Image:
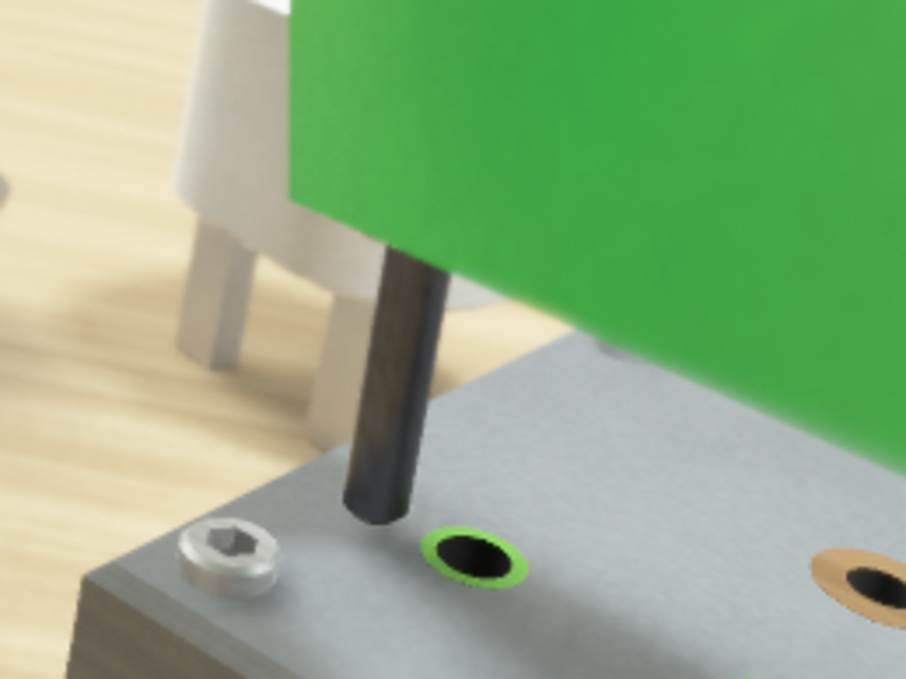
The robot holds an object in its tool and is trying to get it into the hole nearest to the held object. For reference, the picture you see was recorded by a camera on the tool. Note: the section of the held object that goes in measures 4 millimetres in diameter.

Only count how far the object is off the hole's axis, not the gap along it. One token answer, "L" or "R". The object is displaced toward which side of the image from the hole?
L
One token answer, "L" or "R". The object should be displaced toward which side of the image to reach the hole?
R
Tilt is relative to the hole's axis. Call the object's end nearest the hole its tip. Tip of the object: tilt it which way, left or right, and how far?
2° to the left
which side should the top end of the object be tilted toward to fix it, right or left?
right
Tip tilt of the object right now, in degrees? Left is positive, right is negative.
-2°
